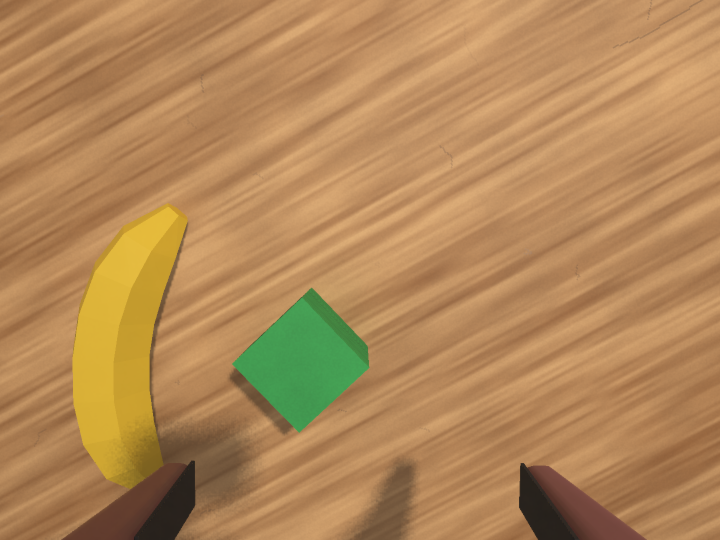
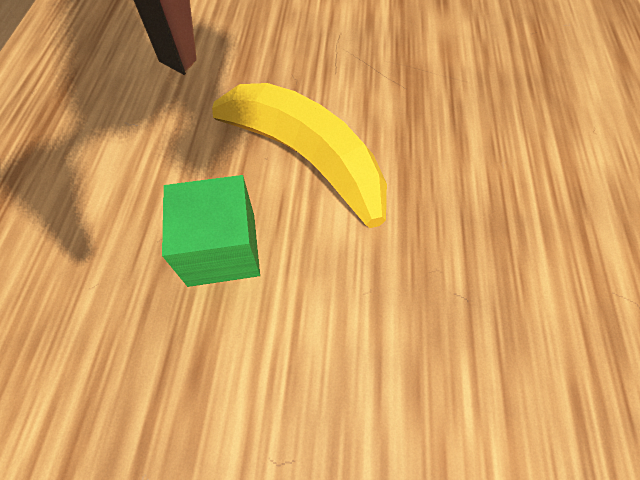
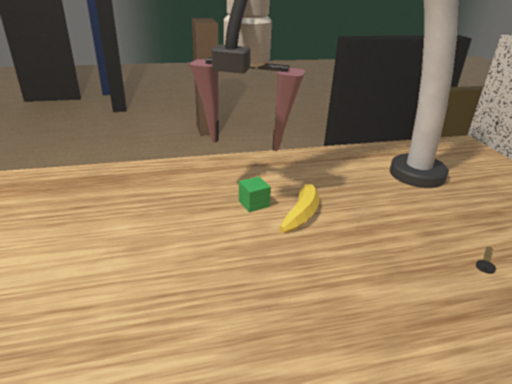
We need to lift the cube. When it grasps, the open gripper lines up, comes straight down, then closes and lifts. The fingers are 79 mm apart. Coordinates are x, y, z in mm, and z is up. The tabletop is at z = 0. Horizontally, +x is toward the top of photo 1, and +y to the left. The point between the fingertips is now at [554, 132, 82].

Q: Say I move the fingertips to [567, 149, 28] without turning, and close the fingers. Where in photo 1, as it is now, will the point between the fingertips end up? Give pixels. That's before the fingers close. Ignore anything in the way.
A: [310, 369]

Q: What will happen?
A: It's held firmly, and lifts cleanly.
